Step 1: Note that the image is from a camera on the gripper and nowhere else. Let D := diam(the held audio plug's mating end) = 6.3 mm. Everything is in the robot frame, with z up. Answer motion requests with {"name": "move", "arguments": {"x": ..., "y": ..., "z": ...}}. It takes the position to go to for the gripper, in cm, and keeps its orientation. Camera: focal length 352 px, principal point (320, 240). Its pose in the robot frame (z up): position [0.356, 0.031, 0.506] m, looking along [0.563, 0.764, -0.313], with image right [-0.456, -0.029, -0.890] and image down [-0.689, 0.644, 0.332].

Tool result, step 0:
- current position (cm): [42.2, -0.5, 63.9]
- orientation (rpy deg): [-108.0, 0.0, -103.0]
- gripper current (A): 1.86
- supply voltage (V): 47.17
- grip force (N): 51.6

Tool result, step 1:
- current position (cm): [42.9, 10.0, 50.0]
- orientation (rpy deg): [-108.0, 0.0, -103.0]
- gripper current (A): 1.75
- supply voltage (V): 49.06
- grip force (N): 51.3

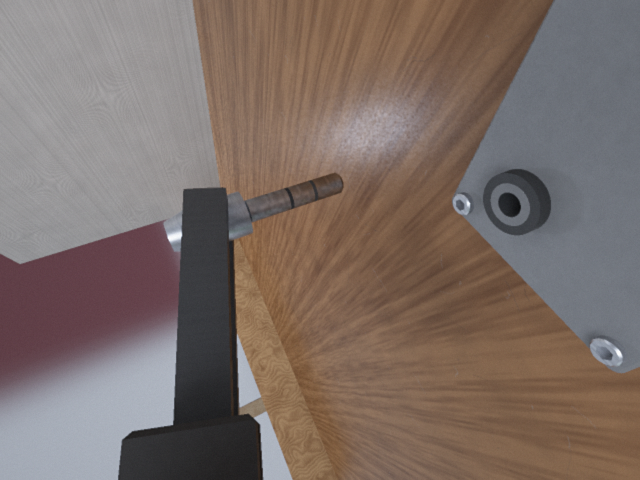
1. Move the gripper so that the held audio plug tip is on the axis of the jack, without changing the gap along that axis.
{"name": "move", "arguments": {"x": 39.4, "y": 9.1, "z": 50.0}}
